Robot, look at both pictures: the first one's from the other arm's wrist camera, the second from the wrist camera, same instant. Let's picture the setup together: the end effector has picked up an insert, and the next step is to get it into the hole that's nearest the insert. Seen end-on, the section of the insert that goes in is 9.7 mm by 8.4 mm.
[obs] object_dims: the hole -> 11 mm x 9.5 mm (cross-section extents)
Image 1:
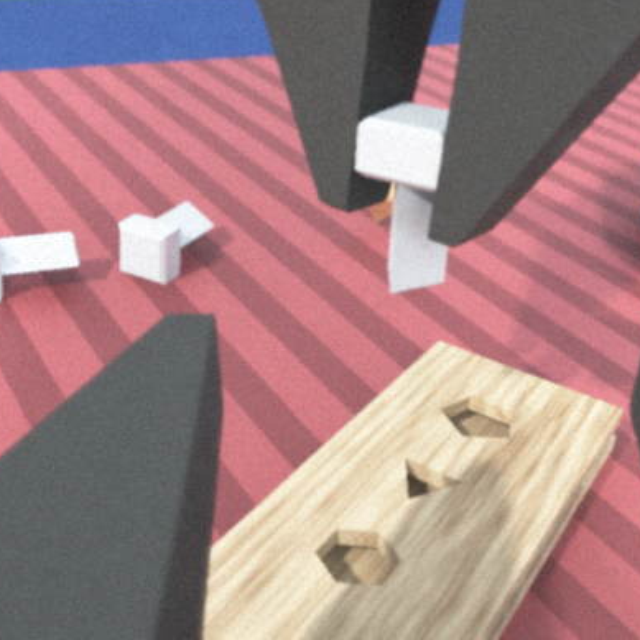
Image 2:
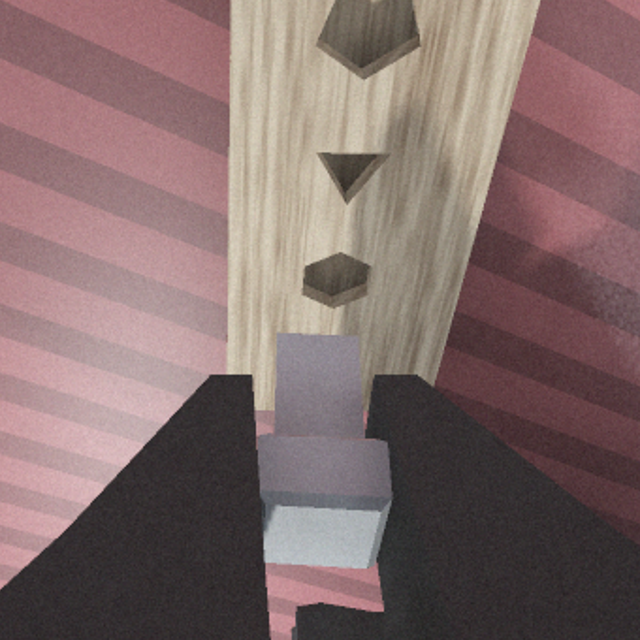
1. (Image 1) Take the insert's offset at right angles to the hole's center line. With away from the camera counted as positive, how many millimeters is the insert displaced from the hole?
1.6 mm
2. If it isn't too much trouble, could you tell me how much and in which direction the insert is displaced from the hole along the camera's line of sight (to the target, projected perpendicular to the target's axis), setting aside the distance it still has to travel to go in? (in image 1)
1.6 mm away from the camera
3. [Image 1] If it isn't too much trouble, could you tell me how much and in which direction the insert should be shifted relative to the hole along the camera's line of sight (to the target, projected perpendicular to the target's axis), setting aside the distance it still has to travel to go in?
1.6 mm toward the camera
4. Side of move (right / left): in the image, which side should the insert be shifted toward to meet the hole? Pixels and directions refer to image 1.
Right
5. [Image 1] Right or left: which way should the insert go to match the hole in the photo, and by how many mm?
Right, 7.5 mm
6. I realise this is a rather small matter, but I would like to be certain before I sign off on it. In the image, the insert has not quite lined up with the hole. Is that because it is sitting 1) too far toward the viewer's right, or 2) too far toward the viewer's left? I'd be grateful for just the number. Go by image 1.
2
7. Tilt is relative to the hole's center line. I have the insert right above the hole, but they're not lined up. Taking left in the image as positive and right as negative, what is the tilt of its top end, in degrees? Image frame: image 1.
3°
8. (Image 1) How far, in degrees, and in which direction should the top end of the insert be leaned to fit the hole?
3° to the right
